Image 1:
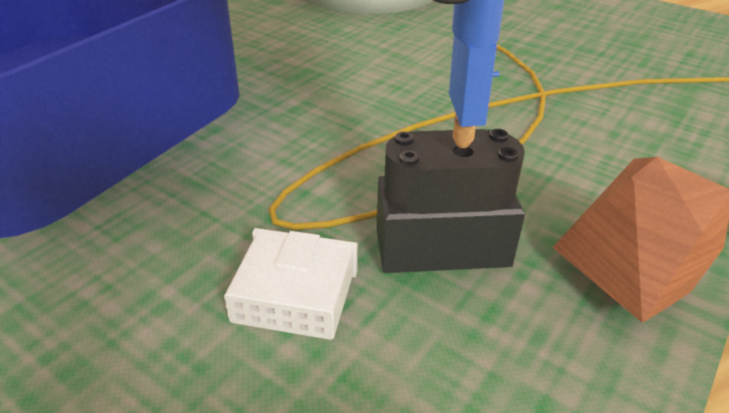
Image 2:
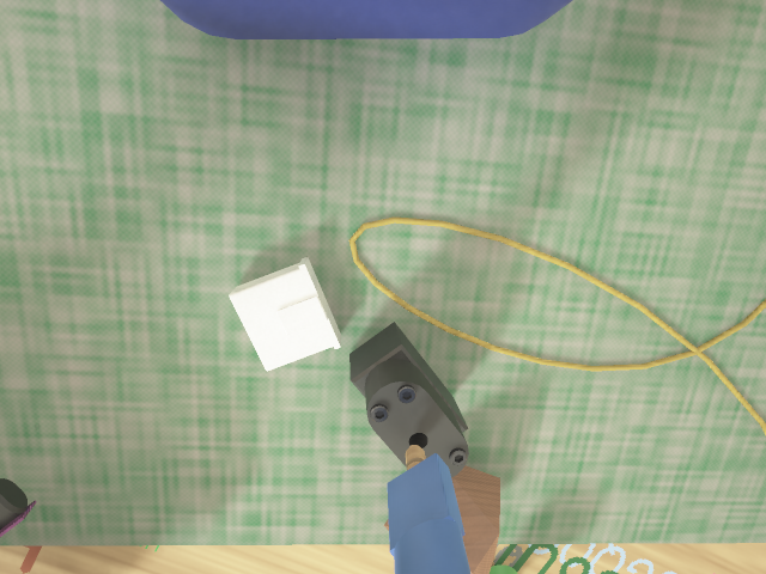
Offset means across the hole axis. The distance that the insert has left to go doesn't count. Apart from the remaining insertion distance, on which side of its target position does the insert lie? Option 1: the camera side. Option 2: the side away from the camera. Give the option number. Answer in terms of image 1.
1
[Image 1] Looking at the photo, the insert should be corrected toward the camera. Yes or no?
No
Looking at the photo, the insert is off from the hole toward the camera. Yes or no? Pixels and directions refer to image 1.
Yes
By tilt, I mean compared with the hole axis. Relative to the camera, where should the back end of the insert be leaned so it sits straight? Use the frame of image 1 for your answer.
Away from the camera
